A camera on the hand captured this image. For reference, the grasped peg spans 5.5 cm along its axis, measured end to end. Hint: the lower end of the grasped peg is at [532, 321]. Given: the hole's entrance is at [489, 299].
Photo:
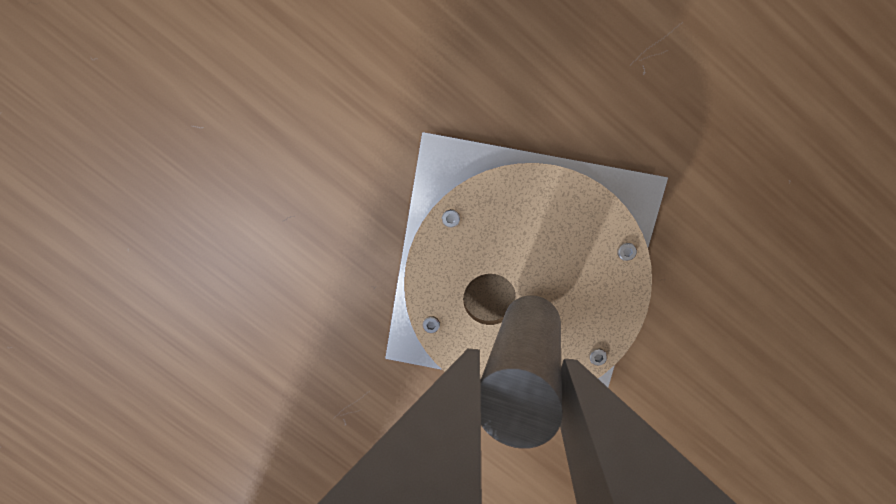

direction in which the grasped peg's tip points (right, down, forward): [0.27, -0.19, 0.94]
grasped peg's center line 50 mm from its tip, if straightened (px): [565, 397]
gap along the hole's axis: 9 mm
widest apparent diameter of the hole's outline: 54 px
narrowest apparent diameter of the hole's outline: 51 px

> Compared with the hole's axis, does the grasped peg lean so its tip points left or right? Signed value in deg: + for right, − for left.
12

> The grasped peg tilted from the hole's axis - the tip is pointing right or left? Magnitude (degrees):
right, 12 deg

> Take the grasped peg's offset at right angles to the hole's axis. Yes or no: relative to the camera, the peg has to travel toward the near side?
Yes

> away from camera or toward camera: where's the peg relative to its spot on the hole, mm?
away from camera, 10 mm
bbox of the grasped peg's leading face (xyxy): [504, 295, 560, 347]
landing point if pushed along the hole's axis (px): [528, 313]
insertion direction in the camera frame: [0.05, -0.18, 0.98]
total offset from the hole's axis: 16 mm
